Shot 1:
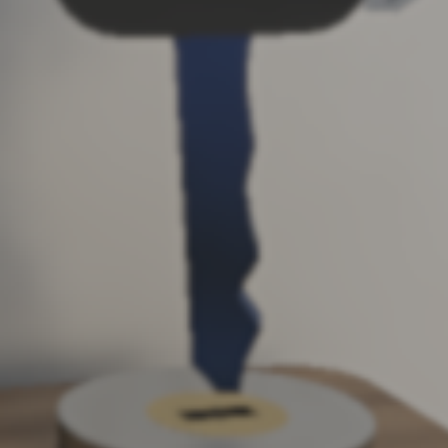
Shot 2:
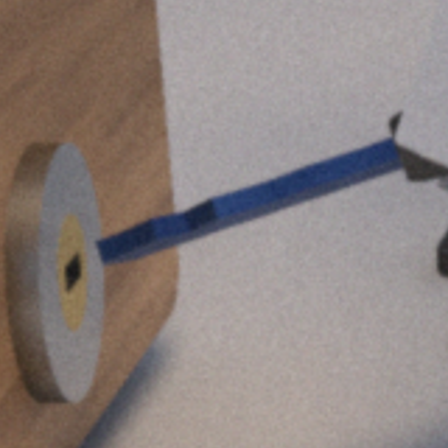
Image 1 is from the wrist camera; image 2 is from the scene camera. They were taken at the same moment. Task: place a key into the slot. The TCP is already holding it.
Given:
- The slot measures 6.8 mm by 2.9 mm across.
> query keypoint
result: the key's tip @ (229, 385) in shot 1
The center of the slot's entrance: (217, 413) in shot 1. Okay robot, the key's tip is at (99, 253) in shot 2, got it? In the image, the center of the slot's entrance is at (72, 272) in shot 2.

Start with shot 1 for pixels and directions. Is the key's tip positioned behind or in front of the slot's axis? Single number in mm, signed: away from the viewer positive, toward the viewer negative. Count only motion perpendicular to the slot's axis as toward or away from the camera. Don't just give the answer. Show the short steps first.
Shot 1: tip at (229, 385), slot at (217, 413)
Shot 2: tip at (99, 253), slot at (72, 272)
Let g be the gap along the axis, d the offset away from shot 1's camera, and s the offset to the right in shot 1
s ≈ 0.8 mm
In shot 1 it looks 2.4 mm out along the axis: 0.95 g + 0.31 d = 2.4
In shot 2 it looks -1.8 mm across the axis (down is positive): 0.98 d - 0.17 s = -1.8
Solving: g = 3.1 mm, d = -1.7 mm
Answer: -1.7

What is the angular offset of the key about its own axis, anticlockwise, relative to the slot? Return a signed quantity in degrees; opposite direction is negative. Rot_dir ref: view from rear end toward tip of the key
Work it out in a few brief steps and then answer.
Across its tip, its midline runs from (218, 385) to (240, 385)
Matched to the slot, that would run from (219, 388) to (239, 382)
So it's rolled about 25° clockwise
Answer: -25

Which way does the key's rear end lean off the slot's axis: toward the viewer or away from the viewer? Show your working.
If it were straight, the key would be seen about 73° from end-on
It's seen about 55° from end-on
Its rear end leans 73 - 55 = 18° toward the viewer, so its tip points away from the viewer
Answer: Toward

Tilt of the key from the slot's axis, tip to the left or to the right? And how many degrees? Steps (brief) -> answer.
Tip at (229, 385)
30 mm back along its center line: (215, 56)
If it were straight, that would be at (249, 21)
The difference has a component of 31.2 px to the left
At about 12.99 px/mm, that's 31.2 / 12.99 = 2.4 mm
Its rear end leans asin(2.4 / 30) = 5° that way, so its tip points to the right
Answer: Right, 5 degrees

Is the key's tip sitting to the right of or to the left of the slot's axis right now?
Right

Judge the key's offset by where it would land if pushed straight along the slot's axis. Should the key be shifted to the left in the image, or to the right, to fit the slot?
It should be shifted to the left.
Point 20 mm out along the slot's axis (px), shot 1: (230, 180)
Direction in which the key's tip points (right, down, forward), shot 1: [0.00, 0.81, 0.58]
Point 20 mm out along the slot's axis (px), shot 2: (262, 266)
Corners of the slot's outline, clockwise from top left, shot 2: (78, 249), (81, 276), (66, 295), (63, 267)
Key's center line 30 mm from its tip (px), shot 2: (375, 159)
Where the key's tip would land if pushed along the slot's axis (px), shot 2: (70, 254)
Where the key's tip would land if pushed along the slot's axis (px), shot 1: (227, 420)

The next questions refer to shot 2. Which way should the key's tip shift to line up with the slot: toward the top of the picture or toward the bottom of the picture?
Down

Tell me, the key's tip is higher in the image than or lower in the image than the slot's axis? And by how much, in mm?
Higher, 1.8 mm
